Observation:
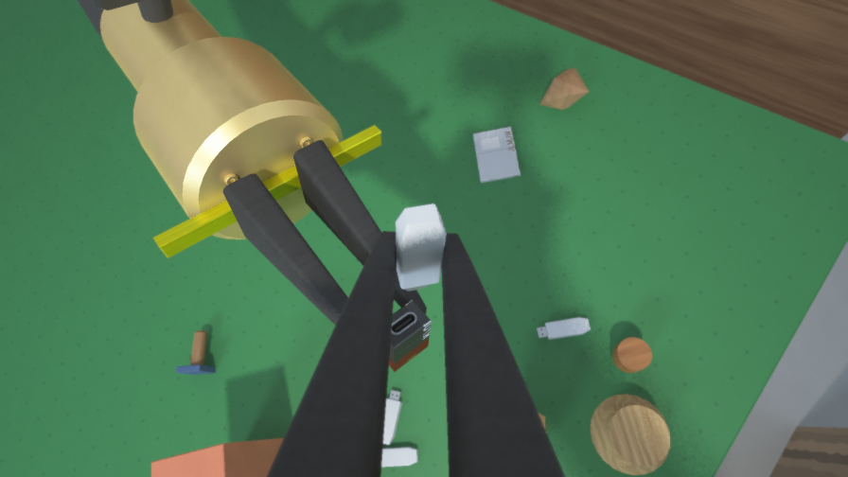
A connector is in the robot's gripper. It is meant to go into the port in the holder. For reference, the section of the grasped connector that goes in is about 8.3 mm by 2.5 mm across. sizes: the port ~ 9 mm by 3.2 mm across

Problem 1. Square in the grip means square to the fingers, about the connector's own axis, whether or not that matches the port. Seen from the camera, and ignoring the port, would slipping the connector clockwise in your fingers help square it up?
Yes

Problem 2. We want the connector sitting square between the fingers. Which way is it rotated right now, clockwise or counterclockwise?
Right now it's rotated counterclockwise, by 14°.

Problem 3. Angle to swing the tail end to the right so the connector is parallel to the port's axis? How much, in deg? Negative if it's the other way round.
0

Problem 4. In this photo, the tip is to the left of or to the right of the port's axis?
Right

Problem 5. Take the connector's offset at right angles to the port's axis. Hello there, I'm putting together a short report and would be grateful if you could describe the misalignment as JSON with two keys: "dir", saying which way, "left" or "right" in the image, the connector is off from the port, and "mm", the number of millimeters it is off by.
{"dir": "right", "mm": 4.1}

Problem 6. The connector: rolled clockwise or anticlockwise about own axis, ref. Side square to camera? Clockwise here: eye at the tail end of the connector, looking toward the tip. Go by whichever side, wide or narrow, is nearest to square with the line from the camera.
Anticlockwise

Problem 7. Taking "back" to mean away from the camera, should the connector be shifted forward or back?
forward

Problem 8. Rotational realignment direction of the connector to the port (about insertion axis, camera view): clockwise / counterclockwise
counterclockwise

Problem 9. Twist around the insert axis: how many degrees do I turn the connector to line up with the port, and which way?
26°, counterclockwise
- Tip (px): (417,286)
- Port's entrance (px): (403,323)
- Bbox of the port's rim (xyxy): [391, 313, 415, 332]
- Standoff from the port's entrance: 12.4 mm
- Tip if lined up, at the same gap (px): (403,307)
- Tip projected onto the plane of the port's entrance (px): (416,303)
